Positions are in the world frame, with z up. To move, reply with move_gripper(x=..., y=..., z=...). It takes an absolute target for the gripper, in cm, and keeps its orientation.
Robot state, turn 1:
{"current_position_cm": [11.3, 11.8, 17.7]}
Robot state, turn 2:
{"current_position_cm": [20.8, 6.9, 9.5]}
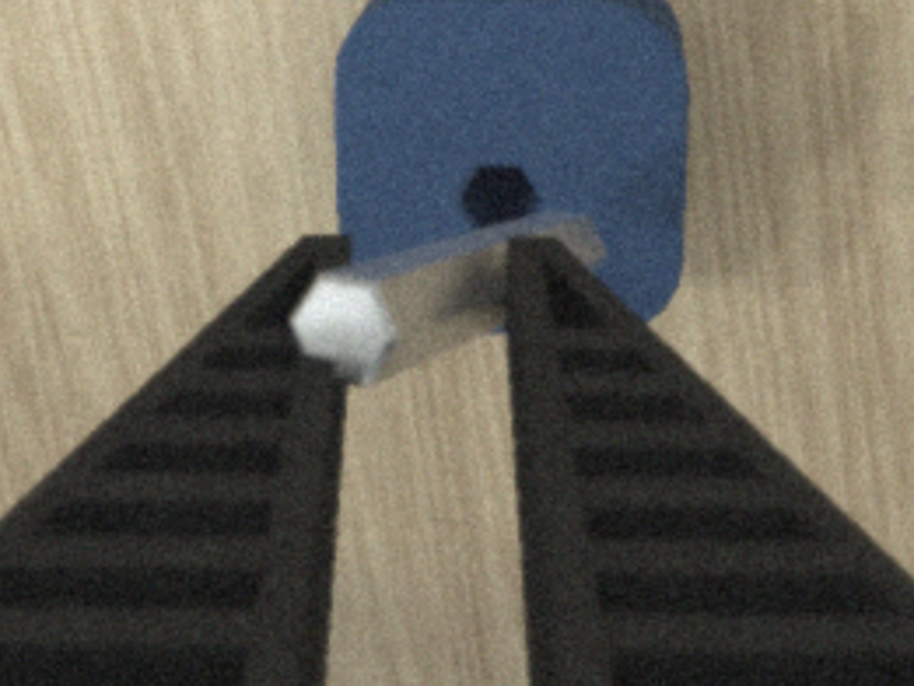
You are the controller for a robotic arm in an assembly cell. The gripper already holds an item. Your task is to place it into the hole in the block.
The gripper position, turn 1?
[11.3, 11.8, 17.7]

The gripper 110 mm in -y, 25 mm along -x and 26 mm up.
move_gripper(x=18.3, y=-4.1, z=12.1)
